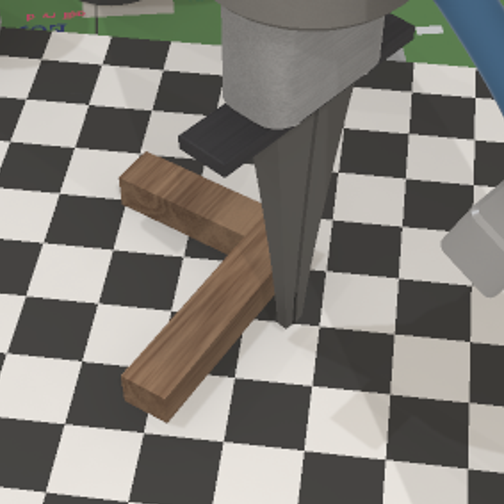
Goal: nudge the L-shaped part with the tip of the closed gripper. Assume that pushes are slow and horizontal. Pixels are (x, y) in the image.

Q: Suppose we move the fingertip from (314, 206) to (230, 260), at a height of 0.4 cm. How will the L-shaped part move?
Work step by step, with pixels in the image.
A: In the image, it goes mostly left.
The center of mass is at (210, 268). Projected to the push's height, it's at (211, 275).
The push's line passes through the center of mass.
Pushing left, through the center of mass, slides it with almost no turn.
Answer: It slides along with almost no turn.
